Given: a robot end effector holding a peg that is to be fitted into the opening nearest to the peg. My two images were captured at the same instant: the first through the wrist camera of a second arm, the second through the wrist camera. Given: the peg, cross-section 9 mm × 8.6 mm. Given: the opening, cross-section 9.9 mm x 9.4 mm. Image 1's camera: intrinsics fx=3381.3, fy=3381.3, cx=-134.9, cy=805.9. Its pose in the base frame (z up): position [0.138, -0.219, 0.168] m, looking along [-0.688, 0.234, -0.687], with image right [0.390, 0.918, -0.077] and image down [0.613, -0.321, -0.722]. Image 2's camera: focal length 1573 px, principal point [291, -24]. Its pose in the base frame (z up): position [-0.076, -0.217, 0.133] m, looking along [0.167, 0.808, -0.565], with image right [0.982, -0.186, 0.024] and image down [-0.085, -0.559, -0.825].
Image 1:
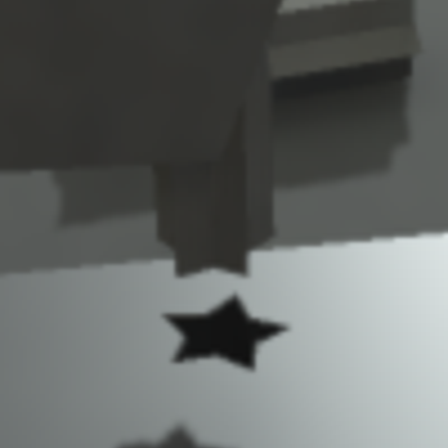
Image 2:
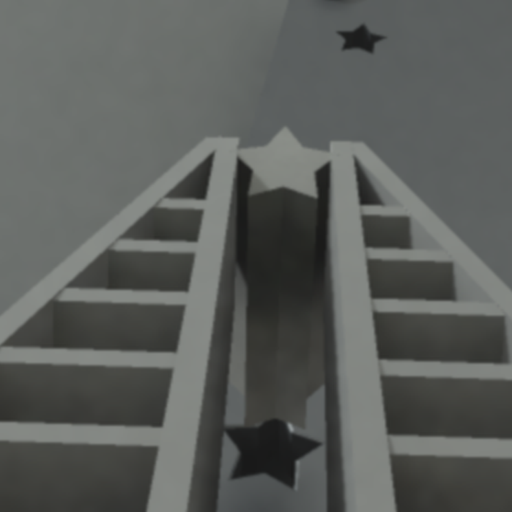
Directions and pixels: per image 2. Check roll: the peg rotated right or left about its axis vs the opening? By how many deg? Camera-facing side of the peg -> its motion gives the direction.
Right, 8°

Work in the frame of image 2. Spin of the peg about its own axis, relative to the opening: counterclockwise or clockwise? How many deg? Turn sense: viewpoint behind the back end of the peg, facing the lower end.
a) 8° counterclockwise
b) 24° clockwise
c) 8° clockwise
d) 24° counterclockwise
a

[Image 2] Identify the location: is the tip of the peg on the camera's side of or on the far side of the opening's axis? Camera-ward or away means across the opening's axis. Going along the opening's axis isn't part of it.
Camera's side

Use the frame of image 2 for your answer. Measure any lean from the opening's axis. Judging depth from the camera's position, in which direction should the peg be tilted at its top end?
Away from the camera's position
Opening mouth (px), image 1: [222, 333]
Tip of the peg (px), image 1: [214, 249]
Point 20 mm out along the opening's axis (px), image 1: [221, 113]
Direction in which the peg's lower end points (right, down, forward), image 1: [0.11, 0.71, 0.69]
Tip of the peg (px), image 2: [276, 395]
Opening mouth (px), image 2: [270, 447]
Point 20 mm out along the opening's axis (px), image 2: [274, 300]
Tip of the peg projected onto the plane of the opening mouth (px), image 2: [274, 453]
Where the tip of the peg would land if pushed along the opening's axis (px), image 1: [215, 337]
